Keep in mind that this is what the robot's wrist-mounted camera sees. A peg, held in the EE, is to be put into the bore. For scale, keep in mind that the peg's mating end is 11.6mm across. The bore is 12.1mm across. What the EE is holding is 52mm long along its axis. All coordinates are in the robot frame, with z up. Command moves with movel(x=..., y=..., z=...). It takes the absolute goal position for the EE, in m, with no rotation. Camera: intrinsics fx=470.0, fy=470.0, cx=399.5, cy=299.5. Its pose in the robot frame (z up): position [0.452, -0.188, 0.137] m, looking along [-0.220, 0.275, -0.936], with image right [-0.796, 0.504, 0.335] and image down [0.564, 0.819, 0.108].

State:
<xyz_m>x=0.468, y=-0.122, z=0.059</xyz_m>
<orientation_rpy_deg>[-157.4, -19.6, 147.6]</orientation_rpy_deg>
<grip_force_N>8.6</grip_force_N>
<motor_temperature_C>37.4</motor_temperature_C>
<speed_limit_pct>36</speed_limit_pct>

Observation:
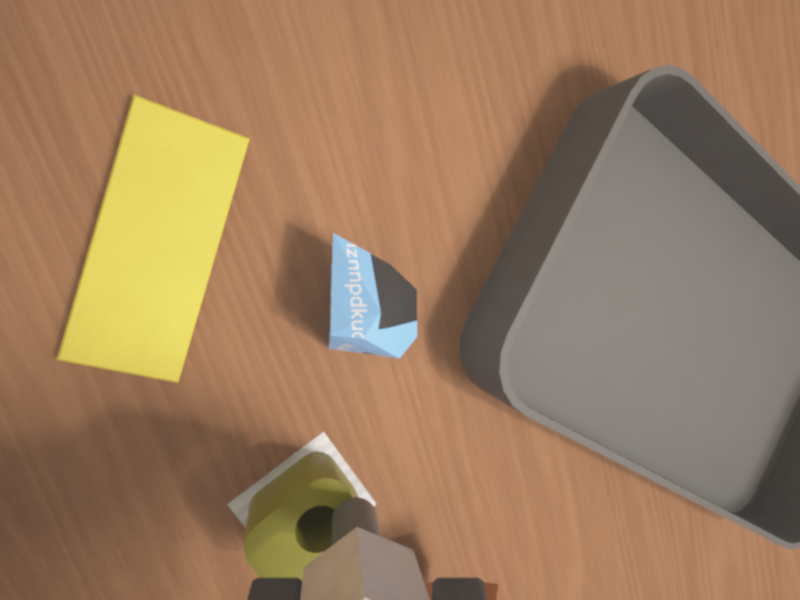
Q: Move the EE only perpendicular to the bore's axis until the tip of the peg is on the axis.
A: movel(x=0.477, y=-0.125, z=0.059)
